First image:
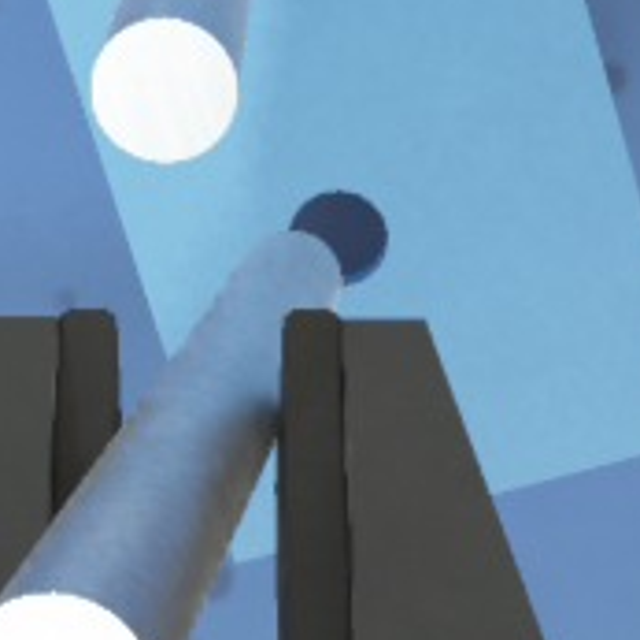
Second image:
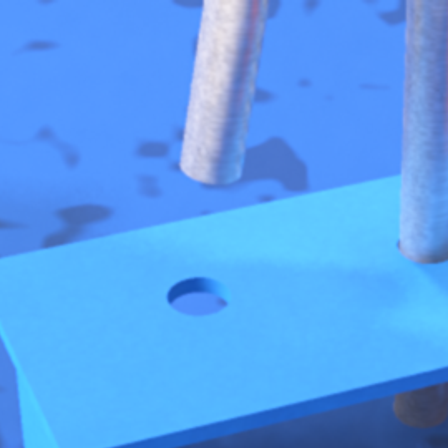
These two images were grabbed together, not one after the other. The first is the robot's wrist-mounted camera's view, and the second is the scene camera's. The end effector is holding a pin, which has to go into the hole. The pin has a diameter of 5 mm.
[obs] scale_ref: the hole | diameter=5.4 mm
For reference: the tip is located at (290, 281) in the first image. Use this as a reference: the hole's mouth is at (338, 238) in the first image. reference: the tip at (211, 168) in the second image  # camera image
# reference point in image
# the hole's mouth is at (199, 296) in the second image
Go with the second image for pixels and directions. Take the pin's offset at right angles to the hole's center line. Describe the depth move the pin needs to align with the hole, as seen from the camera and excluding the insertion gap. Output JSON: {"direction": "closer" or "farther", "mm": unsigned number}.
{"direction": "closer", "mm": 2.4}
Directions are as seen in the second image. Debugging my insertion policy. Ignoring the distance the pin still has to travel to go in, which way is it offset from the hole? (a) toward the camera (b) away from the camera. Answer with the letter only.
b
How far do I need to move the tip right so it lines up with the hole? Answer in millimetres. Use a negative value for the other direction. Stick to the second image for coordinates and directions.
-1.4
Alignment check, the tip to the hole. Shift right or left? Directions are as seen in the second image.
left
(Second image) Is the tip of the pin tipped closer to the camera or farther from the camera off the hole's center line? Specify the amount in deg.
closer, 4°
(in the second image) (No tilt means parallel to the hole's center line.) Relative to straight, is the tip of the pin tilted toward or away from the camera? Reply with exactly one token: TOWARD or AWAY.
TOWARD
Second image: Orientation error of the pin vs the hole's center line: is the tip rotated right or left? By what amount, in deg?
left, 9°
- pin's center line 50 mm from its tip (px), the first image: (142, 539)
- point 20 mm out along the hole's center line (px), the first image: (338, 371)
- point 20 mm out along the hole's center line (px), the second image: (191, 93)
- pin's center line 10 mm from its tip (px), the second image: (228, 59)
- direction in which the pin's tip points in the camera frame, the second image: [-0.21, 0.79, 0.58]
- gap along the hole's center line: 11.3 mm
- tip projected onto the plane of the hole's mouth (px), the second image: (214, 278)
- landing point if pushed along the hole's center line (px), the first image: (294, 213)
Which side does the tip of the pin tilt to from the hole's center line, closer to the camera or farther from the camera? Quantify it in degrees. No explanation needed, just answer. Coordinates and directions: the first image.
farther, 9°
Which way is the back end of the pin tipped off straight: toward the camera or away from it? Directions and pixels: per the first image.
The back end is tipped toward the camera.
